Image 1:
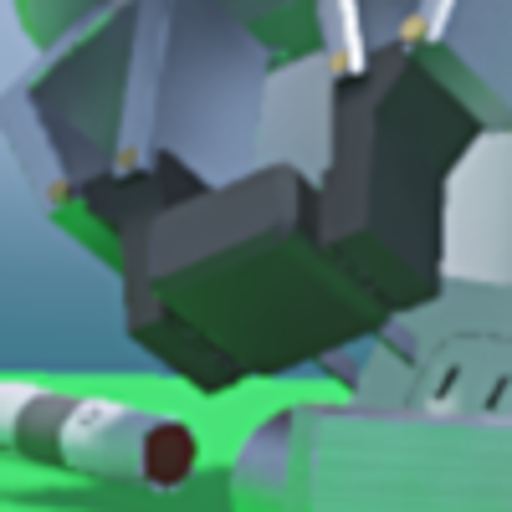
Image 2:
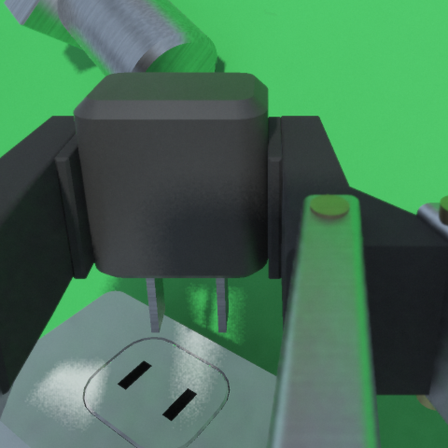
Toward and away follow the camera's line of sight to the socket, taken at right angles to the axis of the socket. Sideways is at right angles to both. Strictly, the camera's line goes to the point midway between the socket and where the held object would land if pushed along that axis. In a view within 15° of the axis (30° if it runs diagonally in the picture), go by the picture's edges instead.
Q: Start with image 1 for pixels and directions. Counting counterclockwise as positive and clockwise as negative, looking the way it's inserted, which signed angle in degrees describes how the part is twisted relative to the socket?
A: 34°
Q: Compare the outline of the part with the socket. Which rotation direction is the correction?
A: Clockwise
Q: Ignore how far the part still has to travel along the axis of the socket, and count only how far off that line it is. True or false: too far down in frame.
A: True
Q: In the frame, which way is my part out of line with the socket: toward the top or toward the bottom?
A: bottom
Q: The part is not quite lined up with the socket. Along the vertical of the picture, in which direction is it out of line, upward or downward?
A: Downward
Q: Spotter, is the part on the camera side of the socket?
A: No
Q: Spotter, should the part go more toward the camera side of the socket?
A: Yes
